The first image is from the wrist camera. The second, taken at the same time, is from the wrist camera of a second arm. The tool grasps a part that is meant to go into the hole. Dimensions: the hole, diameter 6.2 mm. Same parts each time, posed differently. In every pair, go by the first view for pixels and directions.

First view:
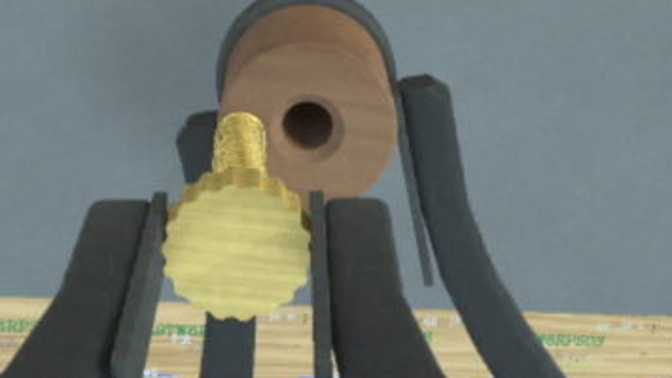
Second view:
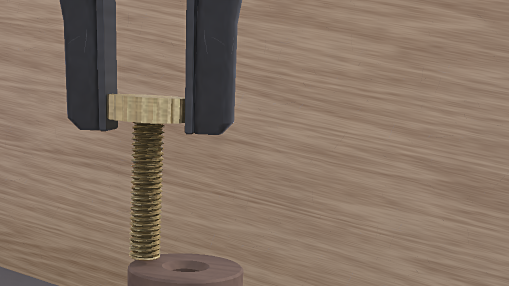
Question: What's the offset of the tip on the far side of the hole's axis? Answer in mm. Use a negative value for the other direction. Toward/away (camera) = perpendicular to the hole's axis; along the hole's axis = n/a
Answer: 0.6
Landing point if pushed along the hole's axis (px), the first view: (240, 131)
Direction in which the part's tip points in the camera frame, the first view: [0.01, -0.30, 0.95]
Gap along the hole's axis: 1.2 mm

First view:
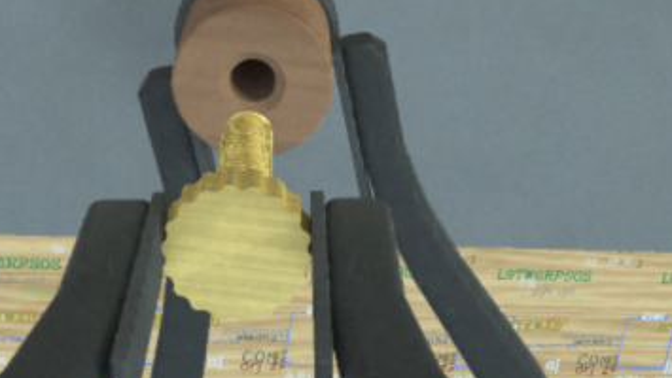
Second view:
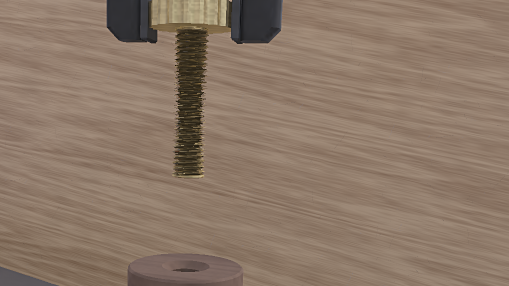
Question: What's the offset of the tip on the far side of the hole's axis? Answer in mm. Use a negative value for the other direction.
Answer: 0.0
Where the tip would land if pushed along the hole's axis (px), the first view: (252, 84)
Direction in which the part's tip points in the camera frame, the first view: [0.04, -0.30, 0.95]
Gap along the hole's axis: 16.4 mm

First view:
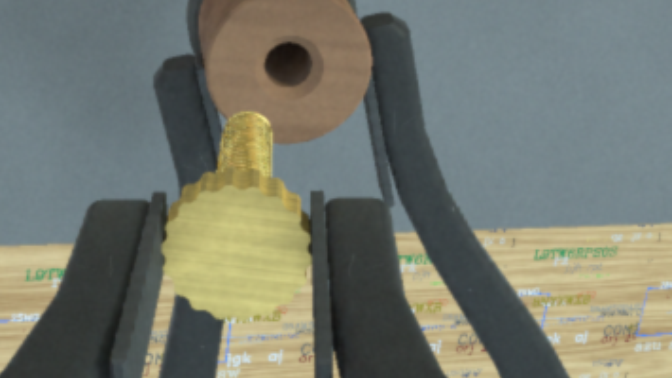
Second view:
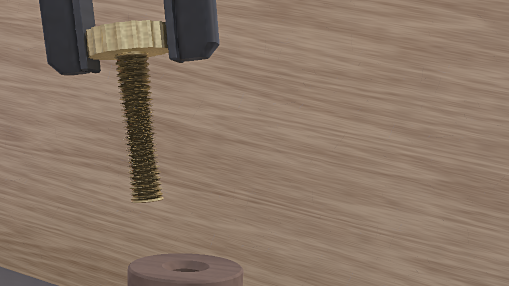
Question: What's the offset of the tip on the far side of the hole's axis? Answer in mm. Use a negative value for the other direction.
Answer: 1.7
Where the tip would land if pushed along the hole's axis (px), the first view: (239, 96)
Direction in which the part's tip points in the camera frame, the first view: [0.04, -0.30, 0.95]
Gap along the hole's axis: 12.2 mm
